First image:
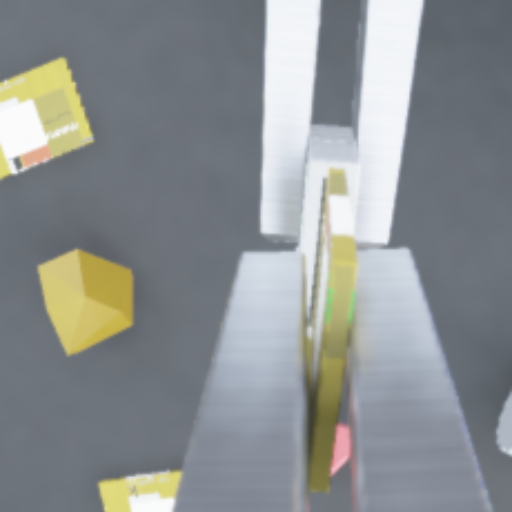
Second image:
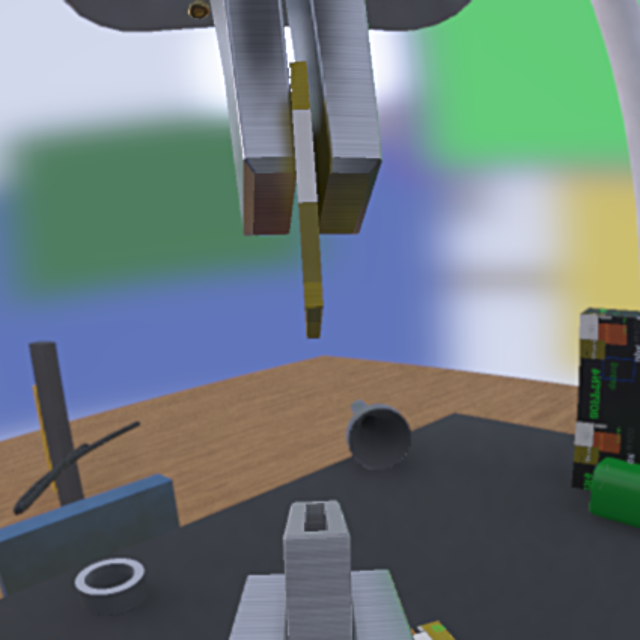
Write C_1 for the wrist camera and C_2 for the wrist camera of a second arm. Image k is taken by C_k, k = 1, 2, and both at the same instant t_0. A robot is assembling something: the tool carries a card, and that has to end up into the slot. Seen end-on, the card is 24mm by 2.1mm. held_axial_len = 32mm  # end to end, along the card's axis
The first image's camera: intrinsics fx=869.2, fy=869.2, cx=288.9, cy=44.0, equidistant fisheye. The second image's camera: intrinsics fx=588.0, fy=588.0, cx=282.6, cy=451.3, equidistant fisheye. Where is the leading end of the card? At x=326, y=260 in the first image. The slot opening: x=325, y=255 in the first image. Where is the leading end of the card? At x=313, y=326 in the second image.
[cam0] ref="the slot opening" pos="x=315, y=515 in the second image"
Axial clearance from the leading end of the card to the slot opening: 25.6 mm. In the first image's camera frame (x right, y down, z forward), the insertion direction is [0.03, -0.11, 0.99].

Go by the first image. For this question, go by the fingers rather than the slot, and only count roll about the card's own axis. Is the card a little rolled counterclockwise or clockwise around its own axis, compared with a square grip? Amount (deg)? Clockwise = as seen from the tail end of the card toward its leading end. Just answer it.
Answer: Clockwise, 6.8°
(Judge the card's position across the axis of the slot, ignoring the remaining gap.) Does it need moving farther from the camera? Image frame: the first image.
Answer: Yes.
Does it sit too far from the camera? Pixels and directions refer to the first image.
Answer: No.
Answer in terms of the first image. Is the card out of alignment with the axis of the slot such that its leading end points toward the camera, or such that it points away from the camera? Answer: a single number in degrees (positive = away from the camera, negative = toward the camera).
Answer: 0.0
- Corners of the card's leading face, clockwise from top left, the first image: x=327, y=166, x=345, y=168, x=325, y=347, x=309, y=346
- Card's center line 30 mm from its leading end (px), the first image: x=330, y=375
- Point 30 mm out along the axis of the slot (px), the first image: x=327, y=340
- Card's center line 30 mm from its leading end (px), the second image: x=300, y=119
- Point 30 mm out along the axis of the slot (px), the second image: x=305, y=306
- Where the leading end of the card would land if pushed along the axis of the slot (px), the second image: x=323, y=525
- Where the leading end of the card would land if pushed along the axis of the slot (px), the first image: x=324, y=200
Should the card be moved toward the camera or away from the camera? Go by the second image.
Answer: away from the camera
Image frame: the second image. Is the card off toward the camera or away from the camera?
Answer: toward the camera
